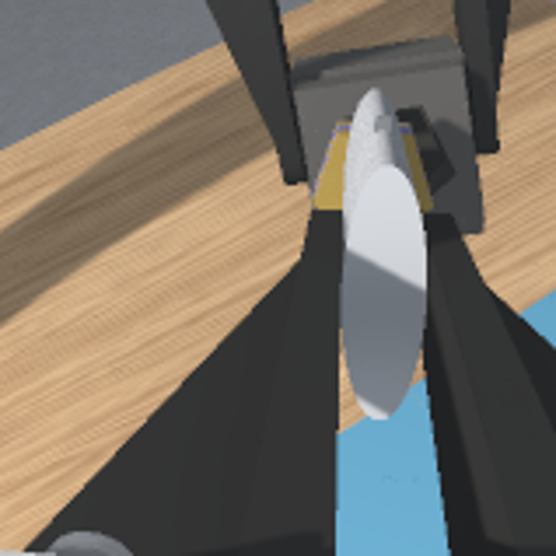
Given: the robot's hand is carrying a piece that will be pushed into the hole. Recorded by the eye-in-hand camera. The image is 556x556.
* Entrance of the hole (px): (391, 163)
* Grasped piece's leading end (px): (372, 168)
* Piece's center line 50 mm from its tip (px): (380, 256)
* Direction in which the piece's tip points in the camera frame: [0.00, -0.31, 0.95]
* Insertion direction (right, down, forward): [0.00, -0.31, 0.95]
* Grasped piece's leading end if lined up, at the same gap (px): (392, 167)
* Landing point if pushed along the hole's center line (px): (371, 164)
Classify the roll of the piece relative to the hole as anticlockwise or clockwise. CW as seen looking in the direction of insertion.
Clockwise
